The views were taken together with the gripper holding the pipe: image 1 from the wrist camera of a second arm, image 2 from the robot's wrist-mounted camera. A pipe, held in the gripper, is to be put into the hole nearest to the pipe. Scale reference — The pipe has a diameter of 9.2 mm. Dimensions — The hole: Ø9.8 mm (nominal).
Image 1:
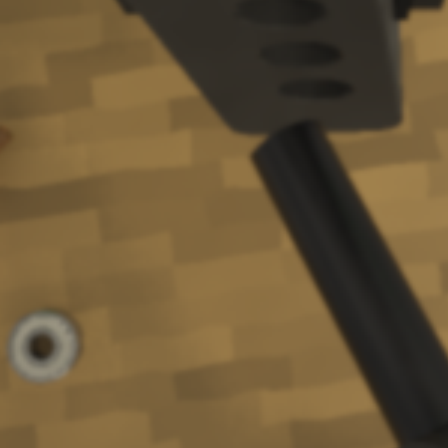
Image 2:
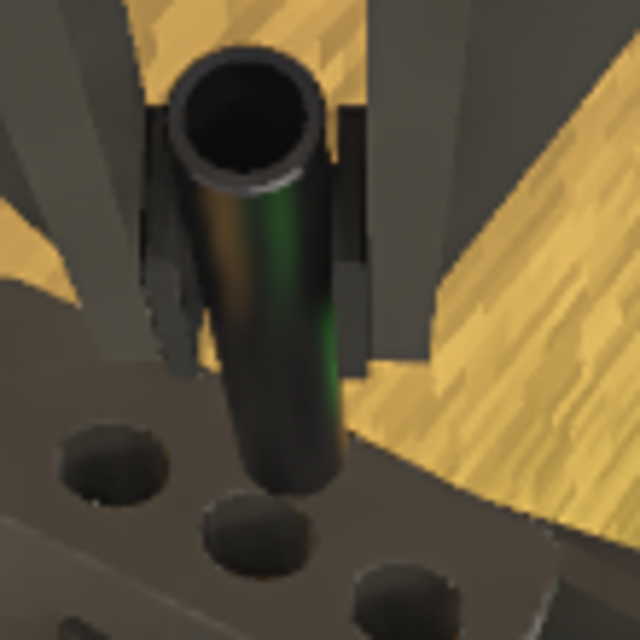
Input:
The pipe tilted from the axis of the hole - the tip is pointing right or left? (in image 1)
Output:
left

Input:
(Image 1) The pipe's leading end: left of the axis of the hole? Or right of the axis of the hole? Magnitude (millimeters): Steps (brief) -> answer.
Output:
Tip at (285, 141), hole at (300, 55)
Gap along the axis ≈ 10.7 mm
Pushed straight in, it lands at (286, 54)
Its miss has a component of 14.1 px left
Scale that way ≈ 8.41 px/mm
Offset = 14.1 / 8.41 = 1.7 mm
Answer: 1.7 mm left

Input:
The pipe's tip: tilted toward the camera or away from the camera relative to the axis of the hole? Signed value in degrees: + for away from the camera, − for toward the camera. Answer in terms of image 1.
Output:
7
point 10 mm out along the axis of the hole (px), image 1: (300, 137)
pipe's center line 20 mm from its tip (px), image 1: (368, 296)
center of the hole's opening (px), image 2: (258, 533)
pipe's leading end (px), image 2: (293, 445)
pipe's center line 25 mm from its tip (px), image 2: (278, 349)
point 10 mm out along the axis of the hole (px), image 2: (274, 458)
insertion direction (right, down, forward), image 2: [-0.16, 0.69, 0.70]
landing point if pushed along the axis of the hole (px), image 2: (275, 526)

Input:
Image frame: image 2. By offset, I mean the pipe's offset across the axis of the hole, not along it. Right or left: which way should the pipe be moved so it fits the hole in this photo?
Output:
left

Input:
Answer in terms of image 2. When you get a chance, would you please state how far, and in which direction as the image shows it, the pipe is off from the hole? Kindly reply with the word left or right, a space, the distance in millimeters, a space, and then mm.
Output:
right 1.3 mm
